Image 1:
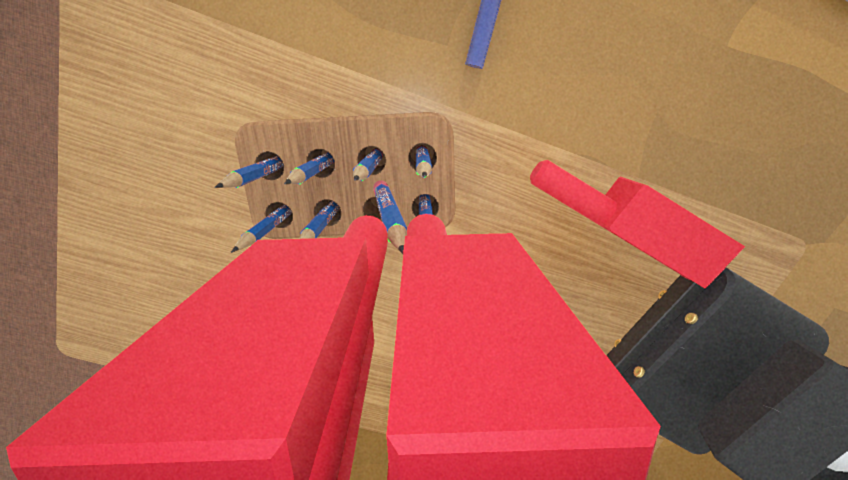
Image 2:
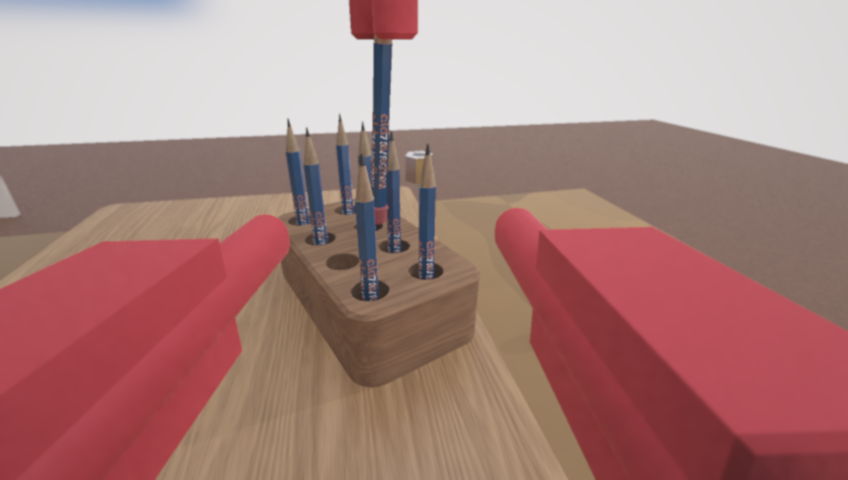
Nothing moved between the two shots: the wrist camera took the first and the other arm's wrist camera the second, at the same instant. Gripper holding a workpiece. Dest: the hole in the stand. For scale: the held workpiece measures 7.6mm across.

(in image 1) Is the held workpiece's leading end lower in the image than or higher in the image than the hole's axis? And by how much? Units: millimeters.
higher, 16.7 mm
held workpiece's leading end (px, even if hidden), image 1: [380, 187]
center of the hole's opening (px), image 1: [376, 210]
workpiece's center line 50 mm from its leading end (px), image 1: [390, 214]
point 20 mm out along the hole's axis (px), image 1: [372, 220]
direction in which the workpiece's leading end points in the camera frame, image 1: [-0.18, -0.34, 0.92]
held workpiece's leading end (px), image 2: [378, 221]
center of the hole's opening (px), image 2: [342, 261]
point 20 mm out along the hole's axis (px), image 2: [338, 221]
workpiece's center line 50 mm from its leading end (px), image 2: [381, 109]
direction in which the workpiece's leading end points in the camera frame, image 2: [-0.09, 0.82, 0.57]
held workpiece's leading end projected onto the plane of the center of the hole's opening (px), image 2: [379, 256]
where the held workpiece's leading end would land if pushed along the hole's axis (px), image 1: [383, 180]
